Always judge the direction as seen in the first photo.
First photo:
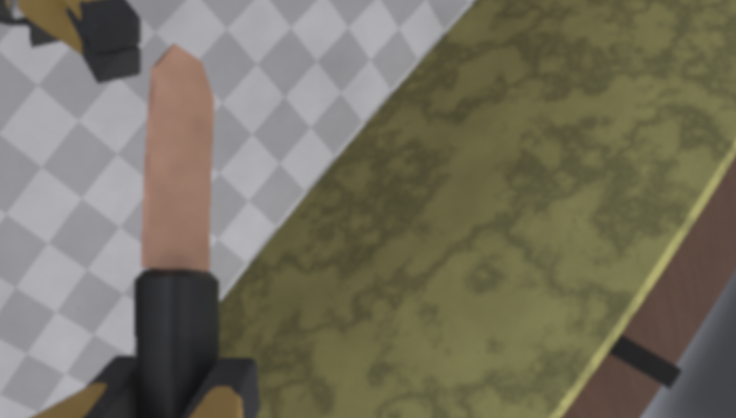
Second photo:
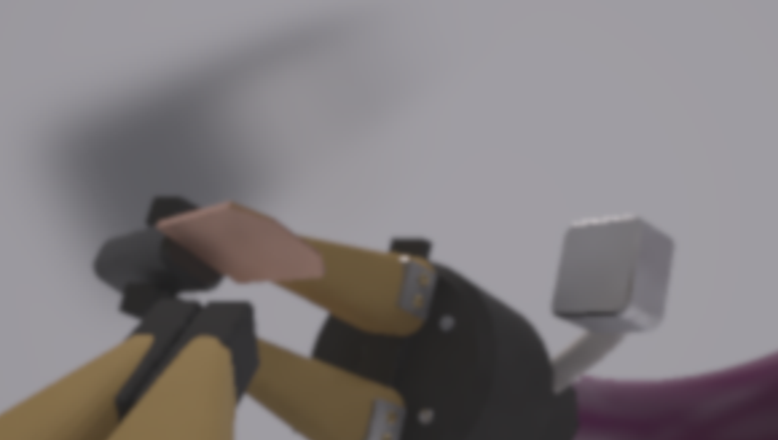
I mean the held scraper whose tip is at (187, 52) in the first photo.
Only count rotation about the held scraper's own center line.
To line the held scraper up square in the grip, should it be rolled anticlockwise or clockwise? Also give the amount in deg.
clockwise, 13 deg

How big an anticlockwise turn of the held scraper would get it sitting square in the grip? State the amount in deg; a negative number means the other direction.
-13
